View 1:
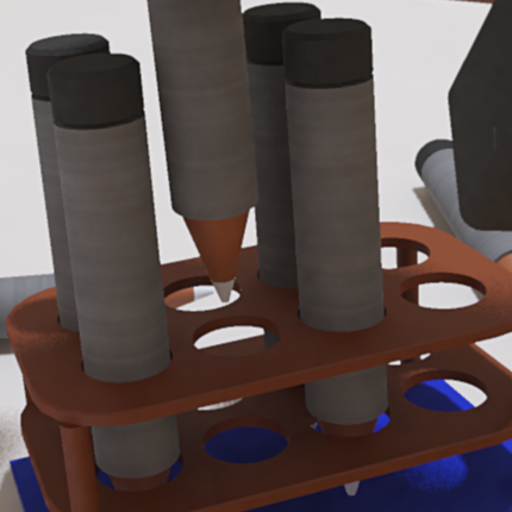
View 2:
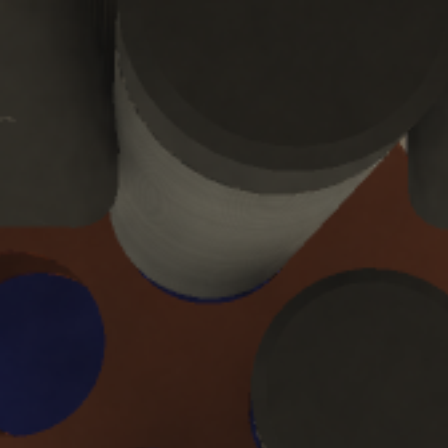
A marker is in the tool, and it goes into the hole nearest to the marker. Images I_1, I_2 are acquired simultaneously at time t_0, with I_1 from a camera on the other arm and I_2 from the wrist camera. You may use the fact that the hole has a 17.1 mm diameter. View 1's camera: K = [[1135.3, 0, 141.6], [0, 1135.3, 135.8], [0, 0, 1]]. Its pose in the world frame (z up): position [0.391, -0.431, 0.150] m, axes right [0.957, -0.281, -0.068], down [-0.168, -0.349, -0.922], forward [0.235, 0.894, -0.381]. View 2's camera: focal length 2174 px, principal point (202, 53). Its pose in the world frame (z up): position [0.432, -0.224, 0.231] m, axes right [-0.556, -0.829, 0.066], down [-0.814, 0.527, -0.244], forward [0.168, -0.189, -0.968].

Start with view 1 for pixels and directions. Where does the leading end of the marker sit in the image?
(225, 301)
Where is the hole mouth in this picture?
(236, 335)
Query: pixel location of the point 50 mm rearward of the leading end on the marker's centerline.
(198, 49)
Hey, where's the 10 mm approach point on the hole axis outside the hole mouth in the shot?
(232, 287)
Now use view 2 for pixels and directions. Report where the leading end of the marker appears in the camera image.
(197, 225)
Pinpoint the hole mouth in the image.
(209, 212)
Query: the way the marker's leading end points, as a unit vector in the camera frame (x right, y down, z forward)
[-0.05, 0.19, 0.98]
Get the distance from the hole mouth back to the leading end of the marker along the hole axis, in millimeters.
6.6 mm
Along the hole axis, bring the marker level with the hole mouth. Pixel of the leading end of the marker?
(199, 233)
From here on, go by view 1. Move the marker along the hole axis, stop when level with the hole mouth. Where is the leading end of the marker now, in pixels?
(227, 332)
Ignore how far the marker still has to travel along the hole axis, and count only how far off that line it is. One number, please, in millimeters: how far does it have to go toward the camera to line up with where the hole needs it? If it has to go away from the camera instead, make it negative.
+1.4 mm
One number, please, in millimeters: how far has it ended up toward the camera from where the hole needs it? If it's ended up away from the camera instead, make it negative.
-1.4 mm
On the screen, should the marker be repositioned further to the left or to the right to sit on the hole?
It should be repositioned further to the right.
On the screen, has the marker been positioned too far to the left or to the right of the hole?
It has been positioned too far to the left.
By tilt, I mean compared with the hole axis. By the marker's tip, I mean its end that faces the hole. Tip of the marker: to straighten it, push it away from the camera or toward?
Toward
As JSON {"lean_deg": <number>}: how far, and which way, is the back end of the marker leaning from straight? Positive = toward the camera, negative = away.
{"lean_deg": 4}
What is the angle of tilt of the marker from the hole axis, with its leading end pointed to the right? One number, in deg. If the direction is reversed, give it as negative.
1
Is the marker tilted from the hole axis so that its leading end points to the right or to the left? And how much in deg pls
right, 1°
